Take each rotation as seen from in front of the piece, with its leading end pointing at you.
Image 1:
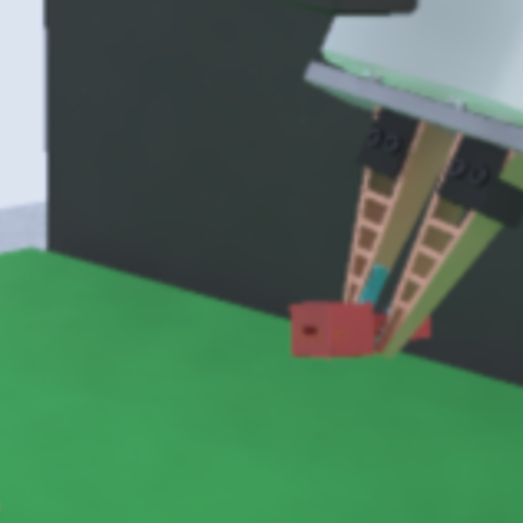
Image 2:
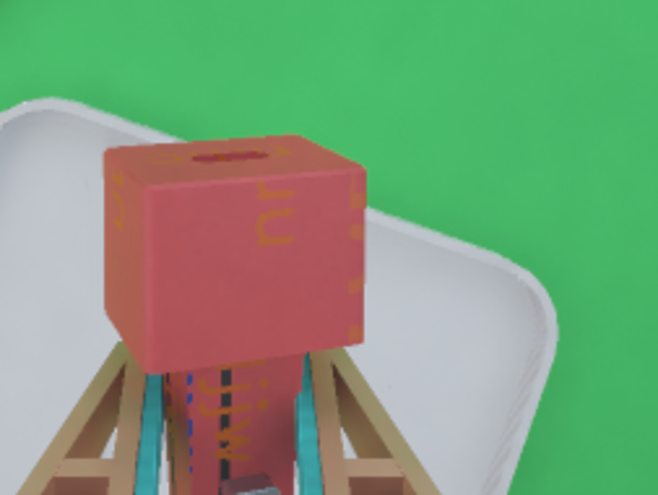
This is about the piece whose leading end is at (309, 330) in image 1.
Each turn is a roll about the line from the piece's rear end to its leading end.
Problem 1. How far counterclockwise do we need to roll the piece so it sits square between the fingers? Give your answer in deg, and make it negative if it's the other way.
-20
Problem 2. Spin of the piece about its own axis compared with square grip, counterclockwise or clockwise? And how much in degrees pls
20° counterclockwise
